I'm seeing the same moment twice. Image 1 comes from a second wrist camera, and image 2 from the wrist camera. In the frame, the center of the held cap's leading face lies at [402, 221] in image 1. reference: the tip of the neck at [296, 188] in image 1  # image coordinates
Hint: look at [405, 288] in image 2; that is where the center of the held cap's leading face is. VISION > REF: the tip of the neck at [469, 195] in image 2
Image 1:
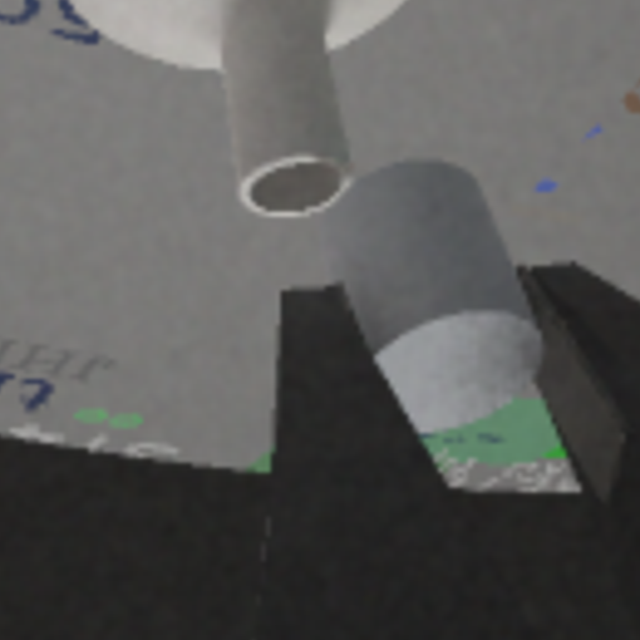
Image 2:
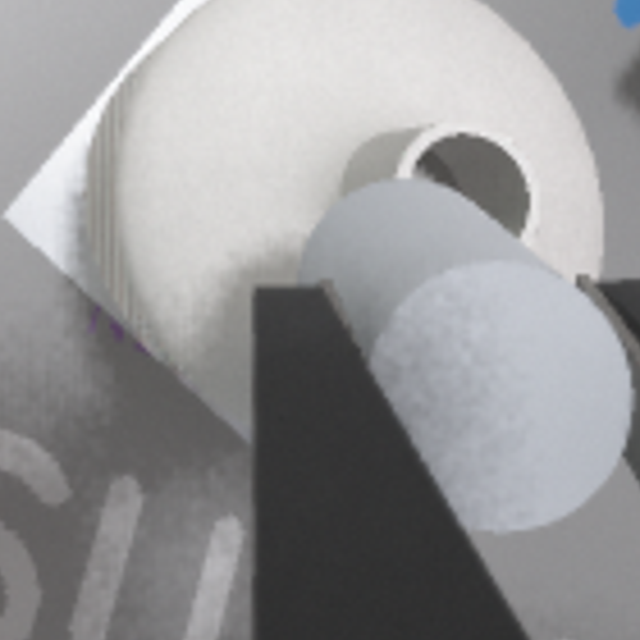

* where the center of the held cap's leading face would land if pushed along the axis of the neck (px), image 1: [386, 148]
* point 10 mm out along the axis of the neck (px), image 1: [310, 276]

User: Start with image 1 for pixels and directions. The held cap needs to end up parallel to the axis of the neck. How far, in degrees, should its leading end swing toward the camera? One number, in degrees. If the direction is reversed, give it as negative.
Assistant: 15

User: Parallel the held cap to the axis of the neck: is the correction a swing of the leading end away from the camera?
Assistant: no
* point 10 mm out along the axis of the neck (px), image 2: [513, 194]
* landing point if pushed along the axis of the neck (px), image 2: [376, 282]
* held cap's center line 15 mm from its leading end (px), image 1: [441, 343]

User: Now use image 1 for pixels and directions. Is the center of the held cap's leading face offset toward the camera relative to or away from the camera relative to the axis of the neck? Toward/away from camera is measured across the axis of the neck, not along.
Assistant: toward
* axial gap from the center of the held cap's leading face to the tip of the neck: 8.2 mm
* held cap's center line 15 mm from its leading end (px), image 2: [478, 371]

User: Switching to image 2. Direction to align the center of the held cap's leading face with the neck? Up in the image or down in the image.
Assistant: up

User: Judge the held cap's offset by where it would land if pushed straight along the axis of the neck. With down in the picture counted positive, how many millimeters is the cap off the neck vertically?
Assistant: 7.0 mm
